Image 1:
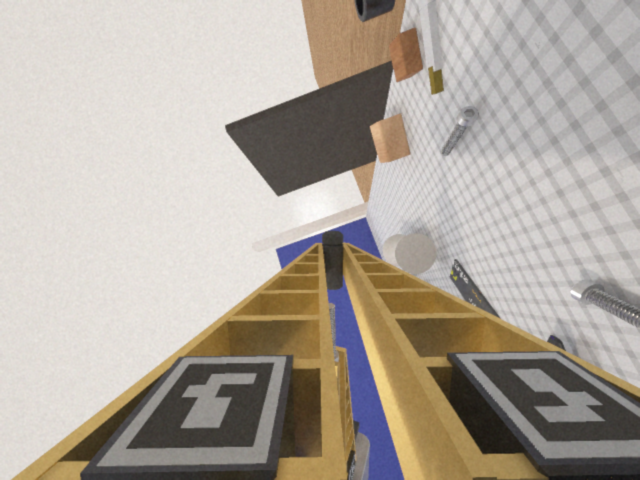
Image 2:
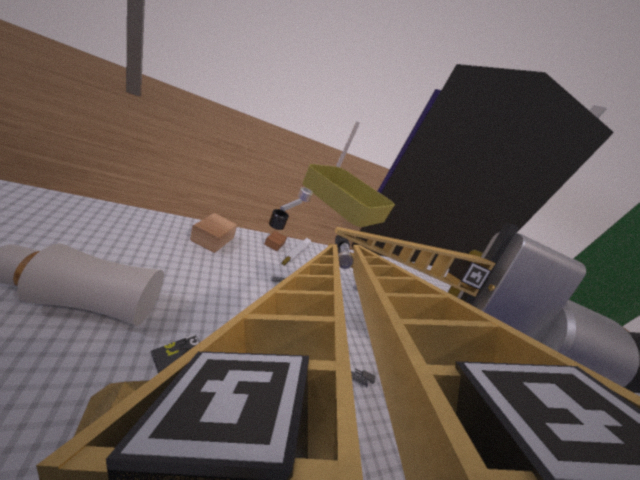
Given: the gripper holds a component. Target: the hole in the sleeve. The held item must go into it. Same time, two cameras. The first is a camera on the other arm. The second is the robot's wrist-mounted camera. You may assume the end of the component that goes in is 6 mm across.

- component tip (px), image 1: (329, 305)
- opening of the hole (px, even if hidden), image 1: (332, 286)
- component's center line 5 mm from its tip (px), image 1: (329, 313)
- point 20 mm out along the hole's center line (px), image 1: (332, 319)
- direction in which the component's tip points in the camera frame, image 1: [-0.03, -0.96, -0.27]
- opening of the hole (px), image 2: (342, 246)
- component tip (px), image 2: (344, 247)
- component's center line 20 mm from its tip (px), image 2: (345, 254)
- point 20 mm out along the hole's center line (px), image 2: (343, 252)
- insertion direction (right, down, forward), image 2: [0.06, -0.17, 0.98]
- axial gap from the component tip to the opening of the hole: 11.3 mm
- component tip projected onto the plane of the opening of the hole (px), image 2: (344, 244)
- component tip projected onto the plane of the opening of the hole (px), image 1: (329, 286)
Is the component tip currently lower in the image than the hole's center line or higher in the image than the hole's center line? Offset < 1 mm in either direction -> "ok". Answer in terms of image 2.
higher
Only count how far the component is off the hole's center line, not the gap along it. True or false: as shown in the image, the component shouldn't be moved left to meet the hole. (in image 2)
False
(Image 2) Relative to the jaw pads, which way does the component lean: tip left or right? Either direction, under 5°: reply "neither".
neither
